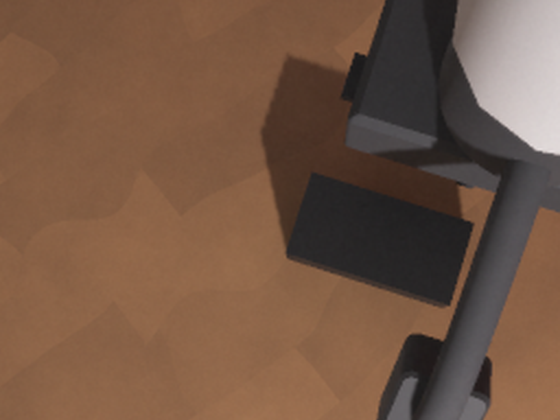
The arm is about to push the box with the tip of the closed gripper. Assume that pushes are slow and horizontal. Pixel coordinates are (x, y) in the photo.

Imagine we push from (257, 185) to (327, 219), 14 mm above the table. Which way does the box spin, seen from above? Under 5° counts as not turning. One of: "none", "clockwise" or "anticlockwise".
none
